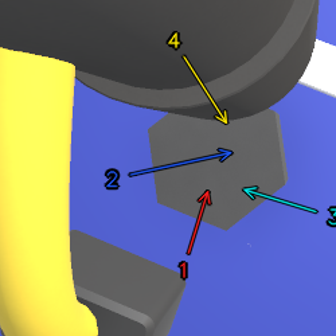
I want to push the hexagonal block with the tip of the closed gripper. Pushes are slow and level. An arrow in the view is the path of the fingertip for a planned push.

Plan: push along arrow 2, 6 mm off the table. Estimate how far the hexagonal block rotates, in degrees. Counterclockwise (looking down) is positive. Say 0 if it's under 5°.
0
